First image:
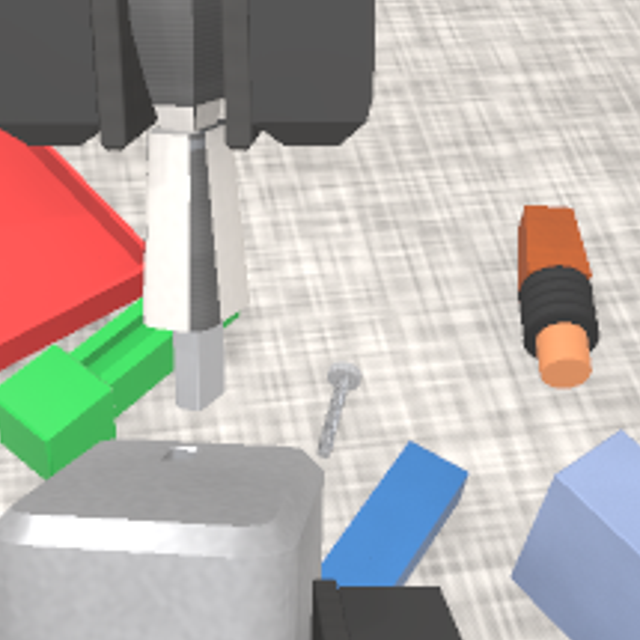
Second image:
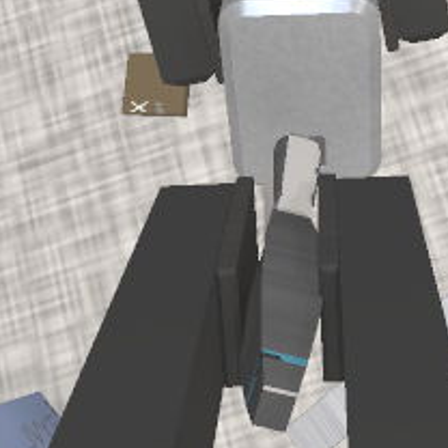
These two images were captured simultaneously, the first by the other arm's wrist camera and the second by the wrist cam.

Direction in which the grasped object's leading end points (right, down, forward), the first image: [0.03, 0.93, 0.36]
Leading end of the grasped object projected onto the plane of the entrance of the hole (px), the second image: (295, 126)
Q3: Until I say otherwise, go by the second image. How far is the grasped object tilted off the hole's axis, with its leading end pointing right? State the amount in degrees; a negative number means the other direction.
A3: 1
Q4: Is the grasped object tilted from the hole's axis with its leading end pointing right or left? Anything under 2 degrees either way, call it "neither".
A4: neither
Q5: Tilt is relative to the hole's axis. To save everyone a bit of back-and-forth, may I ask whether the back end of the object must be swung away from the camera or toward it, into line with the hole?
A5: Away
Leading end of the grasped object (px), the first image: (201, 399)
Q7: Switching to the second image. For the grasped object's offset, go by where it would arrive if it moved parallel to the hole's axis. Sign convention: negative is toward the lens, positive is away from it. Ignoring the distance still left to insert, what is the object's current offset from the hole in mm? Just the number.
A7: -4
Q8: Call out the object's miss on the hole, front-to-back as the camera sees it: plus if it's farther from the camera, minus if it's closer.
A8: -4 mm
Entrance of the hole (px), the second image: (315, 152)
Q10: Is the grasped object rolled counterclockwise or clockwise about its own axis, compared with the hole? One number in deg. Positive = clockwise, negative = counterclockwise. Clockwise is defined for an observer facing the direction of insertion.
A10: 18
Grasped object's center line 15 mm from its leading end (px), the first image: (192, 198)
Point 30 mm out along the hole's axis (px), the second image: (315, 334)
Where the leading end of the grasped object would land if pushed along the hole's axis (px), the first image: (200, 466)
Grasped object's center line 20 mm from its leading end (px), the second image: (288, 224)
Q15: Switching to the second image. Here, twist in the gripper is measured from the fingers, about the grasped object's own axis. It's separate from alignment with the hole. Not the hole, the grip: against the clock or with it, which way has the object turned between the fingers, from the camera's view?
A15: with
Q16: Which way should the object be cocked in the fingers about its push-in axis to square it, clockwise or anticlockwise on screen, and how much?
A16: anticlockwise, 18°
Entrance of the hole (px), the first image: (179, 453)
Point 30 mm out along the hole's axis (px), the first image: (183, 57)
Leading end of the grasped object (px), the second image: (294, 149)
